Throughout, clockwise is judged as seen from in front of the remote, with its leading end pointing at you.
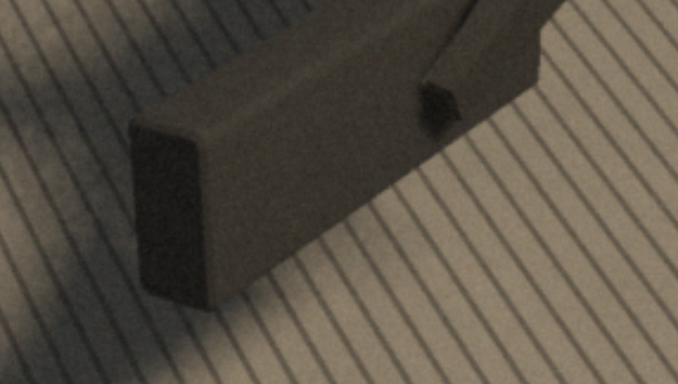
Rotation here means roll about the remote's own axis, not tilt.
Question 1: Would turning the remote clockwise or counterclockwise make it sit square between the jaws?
Clockwise
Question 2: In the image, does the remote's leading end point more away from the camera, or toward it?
Toward
